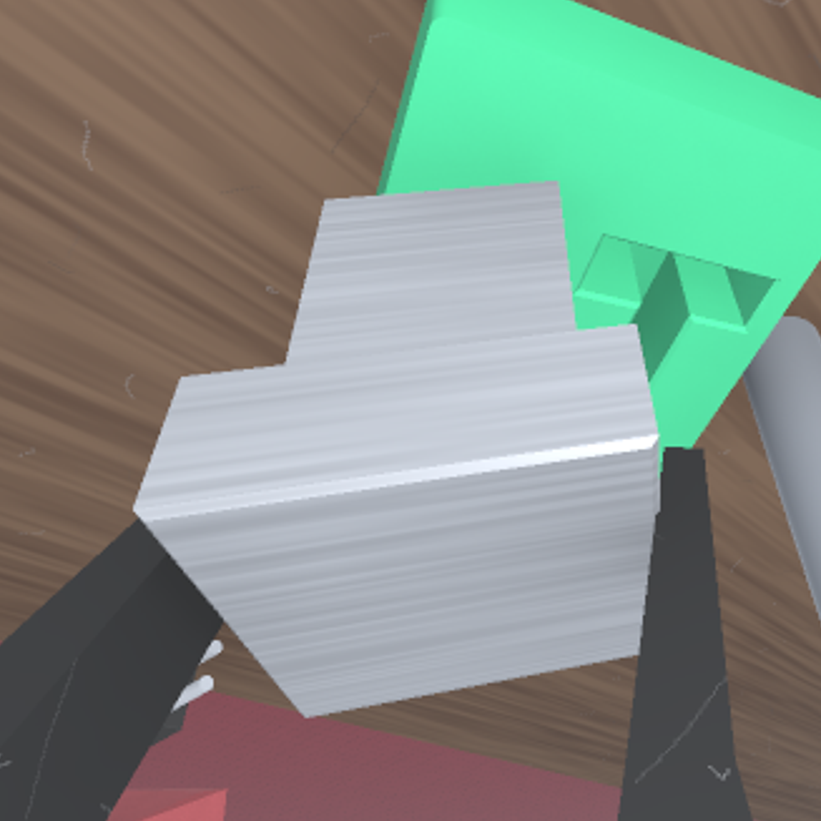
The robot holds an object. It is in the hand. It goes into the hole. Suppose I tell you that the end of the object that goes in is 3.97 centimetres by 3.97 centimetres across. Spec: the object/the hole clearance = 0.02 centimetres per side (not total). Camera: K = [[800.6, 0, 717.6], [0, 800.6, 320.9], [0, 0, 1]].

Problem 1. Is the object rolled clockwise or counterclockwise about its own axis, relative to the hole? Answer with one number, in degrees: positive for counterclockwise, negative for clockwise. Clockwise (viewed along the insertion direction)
25

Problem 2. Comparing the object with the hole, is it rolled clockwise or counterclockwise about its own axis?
counterclockwise

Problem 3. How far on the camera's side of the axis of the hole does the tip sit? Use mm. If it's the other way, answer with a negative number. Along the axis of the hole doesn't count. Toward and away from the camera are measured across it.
21.6

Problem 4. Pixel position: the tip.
(464, 275)

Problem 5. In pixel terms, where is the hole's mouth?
(656, 329)

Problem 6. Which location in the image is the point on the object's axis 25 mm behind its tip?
(462, 368)

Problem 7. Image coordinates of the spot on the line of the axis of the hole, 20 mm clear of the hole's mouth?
(671, 397)

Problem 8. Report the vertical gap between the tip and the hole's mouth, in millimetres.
1.2 mm

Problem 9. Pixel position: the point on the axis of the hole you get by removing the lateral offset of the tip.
(657, 333)

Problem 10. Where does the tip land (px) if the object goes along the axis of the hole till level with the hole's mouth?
(464, 271)
